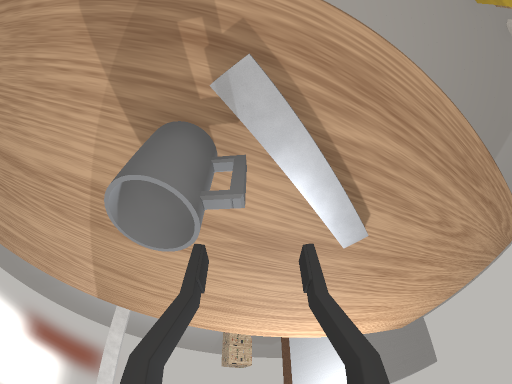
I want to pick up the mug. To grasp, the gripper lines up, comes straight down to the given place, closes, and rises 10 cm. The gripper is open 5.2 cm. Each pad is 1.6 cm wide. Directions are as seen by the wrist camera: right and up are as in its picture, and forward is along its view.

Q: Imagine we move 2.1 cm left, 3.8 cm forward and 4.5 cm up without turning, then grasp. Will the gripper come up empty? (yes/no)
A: no

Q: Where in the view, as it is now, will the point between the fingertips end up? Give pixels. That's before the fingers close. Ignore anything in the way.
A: (225, 176)
